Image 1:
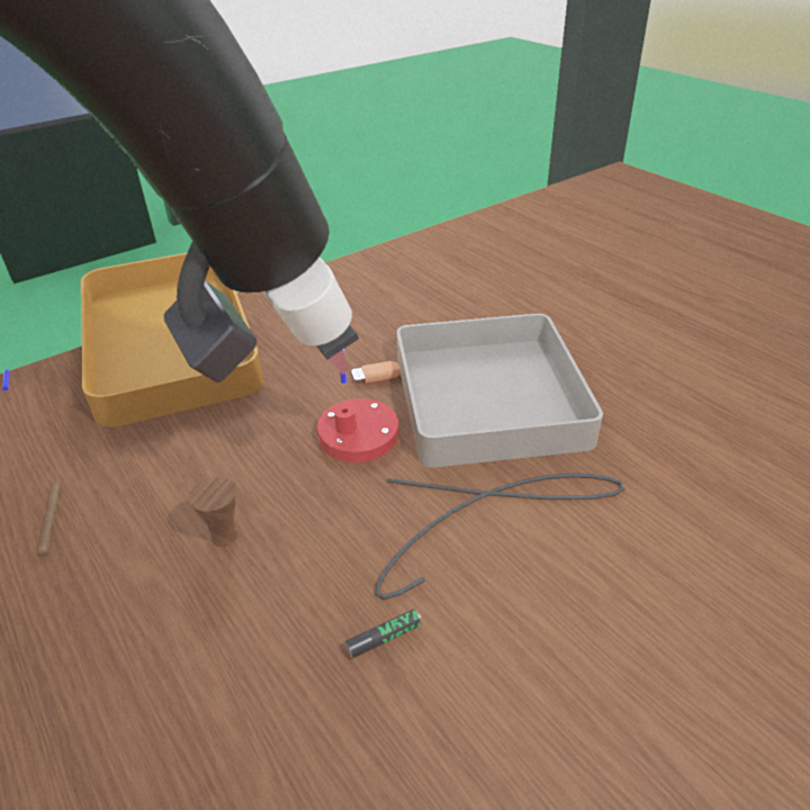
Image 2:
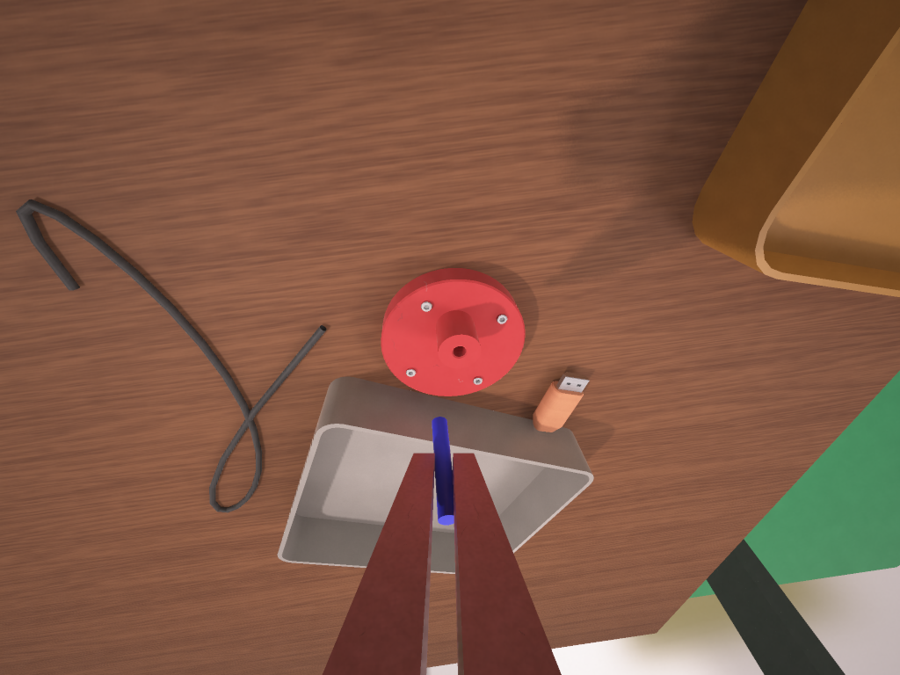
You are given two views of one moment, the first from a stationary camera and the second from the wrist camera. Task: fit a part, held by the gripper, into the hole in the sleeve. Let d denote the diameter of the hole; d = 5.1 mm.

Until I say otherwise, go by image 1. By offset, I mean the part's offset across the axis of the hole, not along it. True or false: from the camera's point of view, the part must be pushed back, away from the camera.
True
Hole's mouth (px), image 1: (344, 410)
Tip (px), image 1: (343, 381)
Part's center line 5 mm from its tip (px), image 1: (343, 376)
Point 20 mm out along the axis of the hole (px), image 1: (342, 389)
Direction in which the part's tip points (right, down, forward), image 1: [0.02, 0.79, 0.61]
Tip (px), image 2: (439, 421)
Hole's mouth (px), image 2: (459, 352)
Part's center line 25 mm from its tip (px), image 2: (446, 508)
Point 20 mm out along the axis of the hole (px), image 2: (466, 389)
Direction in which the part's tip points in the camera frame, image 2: [-0.09, -0.58, 0.81]
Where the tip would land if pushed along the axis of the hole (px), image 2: (433, 348)
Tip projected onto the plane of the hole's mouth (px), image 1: (347, 419)
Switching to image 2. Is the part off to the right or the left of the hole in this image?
The left
